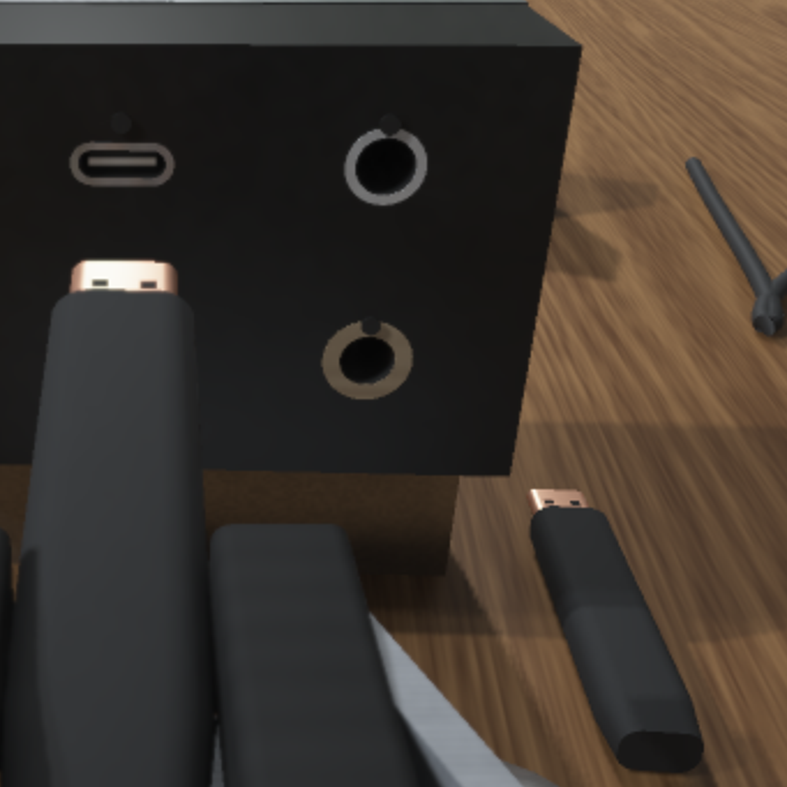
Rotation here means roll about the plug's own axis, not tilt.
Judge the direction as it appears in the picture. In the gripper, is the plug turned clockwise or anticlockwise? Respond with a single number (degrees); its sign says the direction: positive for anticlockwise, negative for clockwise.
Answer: 0
